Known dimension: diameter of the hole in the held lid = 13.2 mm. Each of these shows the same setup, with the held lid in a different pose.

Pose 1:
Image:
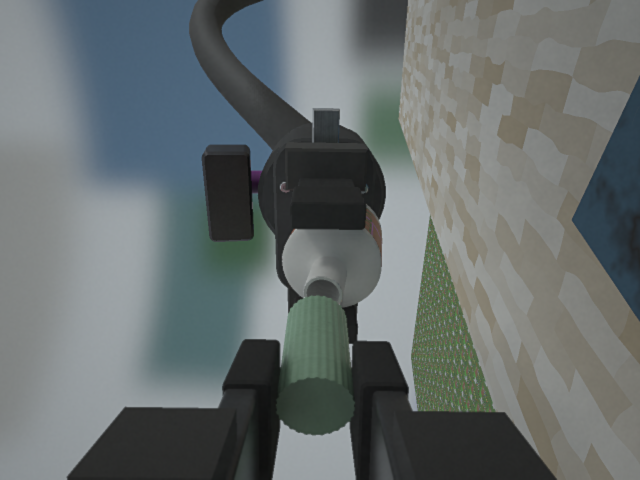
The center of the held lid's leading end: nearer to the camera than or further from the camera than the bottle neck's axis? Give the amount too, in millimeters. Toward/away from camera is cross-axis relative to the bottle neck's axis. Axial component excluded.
Further, 1.6 mm
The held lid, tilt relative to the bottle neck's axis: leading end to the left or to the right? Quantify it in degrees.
Left, 9°
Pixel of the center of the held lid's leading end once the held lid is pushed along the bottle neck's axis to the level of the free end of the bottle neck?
[322, 298]
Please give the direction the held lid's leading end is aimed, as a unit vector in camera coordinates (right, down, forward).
[0.00, -0.41, 0.91]

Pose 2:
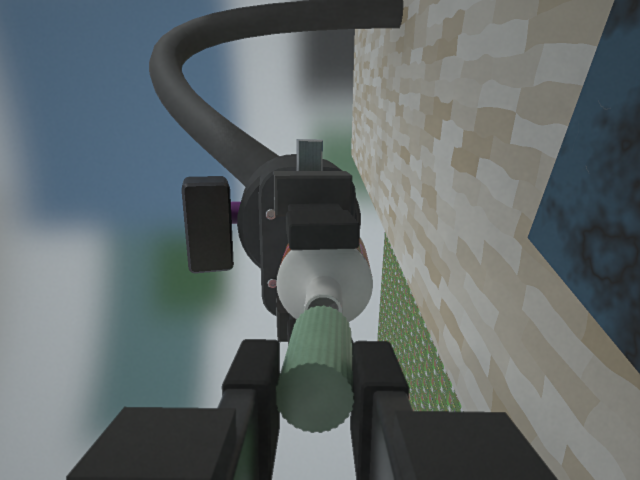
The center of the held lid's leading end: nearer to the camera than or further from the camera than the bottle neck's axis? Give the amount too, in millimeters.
Nearer, 0.3 mm
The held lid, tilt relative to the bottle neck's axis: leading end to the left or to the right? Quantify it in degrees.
Right, 2°
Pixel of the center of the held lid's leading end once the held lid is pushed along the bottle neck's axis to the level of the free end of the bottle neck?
[323, 310]
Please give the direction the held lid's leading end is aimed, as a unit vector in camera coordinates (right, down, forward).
[0.06, -0.21, 0.97]

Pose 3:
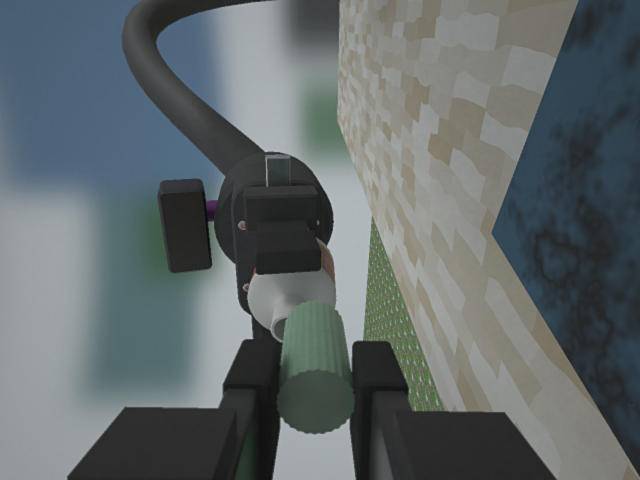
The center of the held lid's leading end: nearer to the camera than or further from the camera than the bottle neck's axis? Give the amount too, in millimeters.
Nearer, 18.0 mm
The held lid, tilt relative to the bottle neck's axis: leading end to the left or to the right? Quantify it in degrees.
Left, 1°
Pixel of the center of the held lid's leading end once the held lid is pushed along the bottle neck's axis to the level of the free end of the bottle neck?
[315, 288]
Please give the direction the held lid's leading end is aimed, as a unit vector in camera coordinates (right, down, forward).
[-0.03, -0.31, 0.95]

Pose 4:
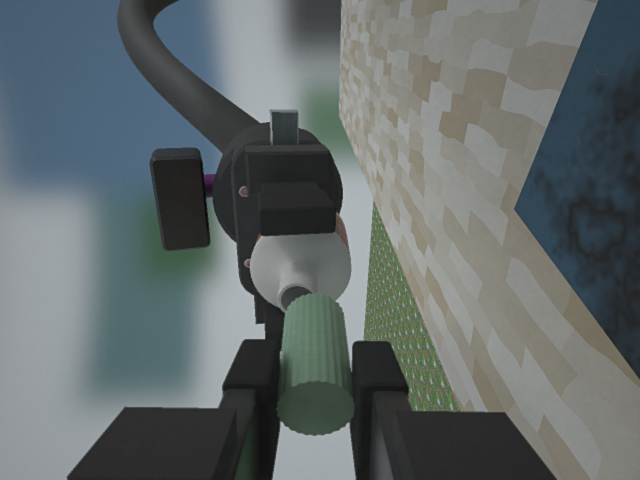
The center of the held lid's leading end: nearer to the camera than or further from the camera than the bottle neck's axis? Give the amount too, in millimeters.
Nearer, 0.7 mm
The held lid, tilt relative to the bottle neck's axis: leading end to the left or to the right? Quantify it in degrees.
Left, 2°
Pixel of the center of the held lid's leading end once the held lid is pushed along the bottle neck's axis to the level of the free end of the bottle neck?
[315, 299]
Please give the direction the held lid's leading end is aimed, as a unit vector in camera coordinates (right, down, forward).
[-0.02, -0.45, 0.89]

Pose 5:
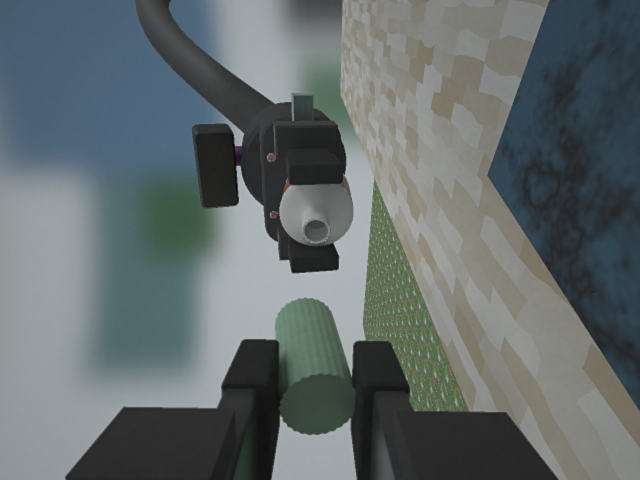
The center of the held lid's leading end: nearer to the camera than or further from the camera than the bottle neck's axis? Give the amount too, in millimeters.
Nearer, 1.1 mm
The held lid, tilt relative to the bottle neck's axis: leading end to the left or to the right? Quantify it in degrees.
Left, 8°
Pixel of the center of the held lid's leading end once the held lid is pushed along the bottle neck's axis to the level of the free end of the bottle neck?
[310, 228]
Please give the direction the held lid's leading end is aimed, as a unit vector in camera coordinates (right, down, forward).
[-0.14, -0.36, 0.92]

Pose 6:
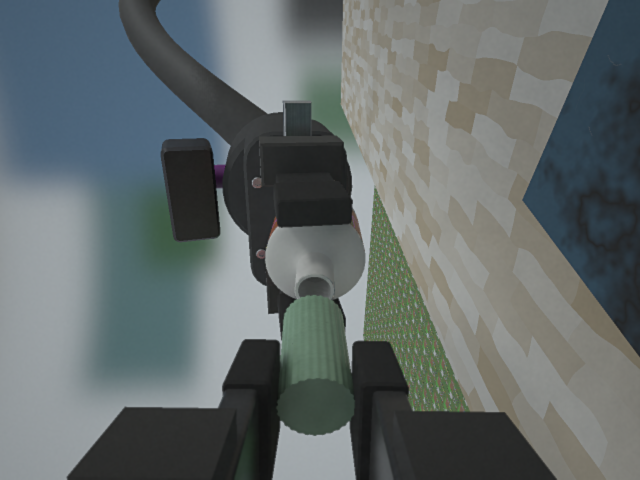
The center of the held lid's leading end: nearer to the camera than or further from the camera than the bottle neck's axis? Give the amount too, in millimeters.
Further, 2.0 mm
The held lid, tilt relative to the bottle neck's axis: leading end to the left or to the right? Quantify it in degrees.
Left, 2°
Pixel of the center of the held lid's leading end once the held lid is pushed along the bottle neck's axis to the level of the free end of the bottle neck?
[314, 296]
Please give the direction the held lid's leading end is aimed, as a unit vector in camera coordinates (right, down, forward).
[-0.04, -0.41, 0.91]

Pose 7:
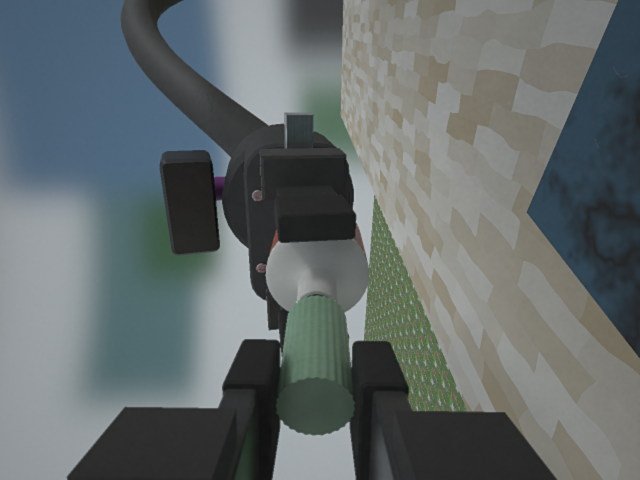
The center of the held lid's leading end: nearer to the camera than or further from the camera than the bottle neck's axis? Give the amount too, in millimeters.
0.0 mm
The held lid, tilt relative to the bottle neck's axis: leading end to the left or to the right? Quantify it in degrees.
0°
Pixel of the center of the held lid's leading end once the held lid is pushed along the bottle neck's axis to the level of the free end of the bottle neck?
[317, 308]
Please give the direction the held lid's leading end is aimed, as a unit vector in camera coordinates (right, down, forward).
[0.00, -0.41, 0.91]

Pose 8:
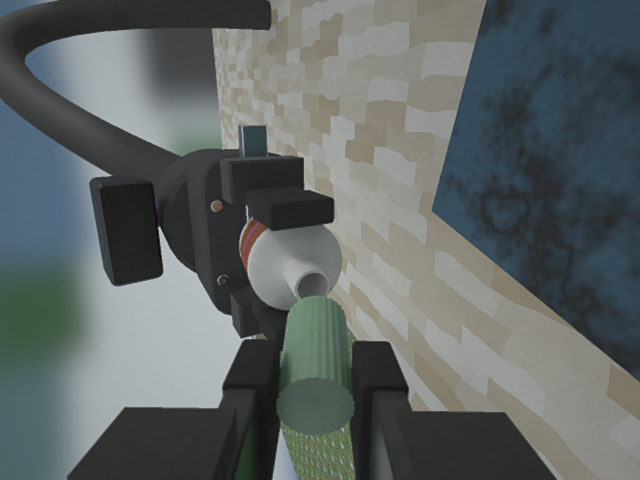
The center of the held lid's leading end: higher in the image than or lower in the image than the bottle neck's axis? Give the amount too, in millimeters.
Lower, 2.7 mm
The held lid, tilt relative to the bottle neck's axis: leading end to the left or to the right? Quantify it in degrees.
Right, 18°
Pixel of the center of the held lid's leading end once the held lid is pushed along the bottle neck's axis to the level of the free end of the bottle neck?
[301, 296]
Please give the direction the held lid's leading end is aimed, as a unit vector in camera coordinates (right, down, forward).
[0.00, -0.41, 0.91]
